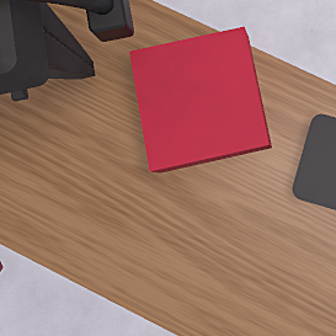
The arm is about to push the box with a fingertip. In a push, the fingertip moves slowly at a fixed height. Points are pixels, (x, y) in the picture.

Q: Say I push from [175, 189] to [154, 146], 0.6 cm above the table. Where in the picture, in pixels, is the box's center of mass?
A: [202, 100]

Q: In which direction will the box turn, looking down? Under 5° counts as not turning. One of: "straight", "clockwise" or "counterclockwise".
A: clockwise
